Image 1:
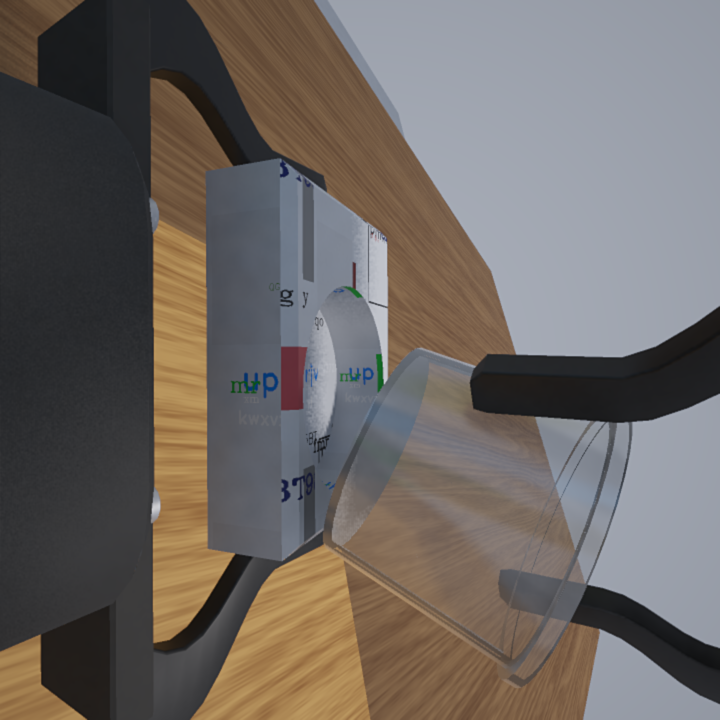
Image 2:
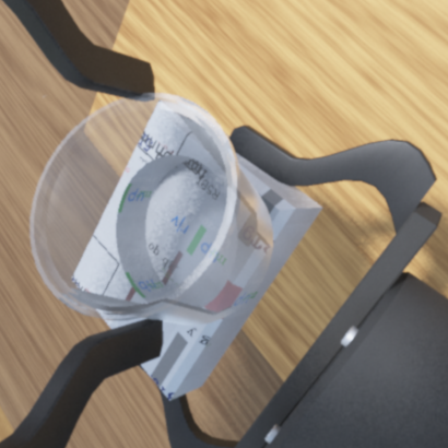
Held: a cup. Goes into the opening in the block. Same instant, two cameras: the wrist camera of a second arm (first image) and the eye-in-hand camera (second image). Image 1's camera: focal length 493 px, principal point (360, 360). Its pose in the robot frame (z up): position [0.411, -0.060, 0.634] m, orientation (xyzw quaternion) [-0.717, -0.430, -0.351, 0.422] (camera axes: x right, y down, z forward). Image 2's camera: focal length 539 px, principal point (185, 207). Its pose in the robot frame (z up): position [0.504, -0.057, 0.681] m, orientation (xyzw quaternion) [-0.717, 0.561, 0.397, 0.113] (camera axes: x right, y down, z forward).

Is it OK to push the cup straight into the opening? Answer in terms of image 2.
Not yet. Tilt the cup's rear end 18° toward the bottom of the picture and 14° further from the camera, pivoting on its leading end. Shift the cup 0.32 cm toward the top of the picture and 1.74 cm further from the camera. Then push it straight in.
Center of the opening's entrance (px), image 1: (351, 389)
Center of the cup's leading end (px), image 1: (380, 447)
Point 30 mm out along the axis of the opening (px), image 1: (496, 391)
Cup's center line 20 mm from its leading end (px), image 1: (488, 500)
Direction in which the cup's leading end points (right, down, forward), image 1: [-0.87, -0.38, 0.31]
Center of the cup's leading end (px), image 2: (195, 244)
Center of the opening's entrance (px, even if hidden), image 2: (171, 234)
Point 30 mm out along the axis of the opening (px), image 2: (87, 240)
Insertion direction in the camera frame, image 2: [0.62, -0.01, 0.78]
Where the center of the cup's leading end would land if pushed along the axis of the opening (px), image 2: (223, 241)
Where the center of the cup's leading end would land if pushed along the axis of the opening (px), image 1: (320, 443)
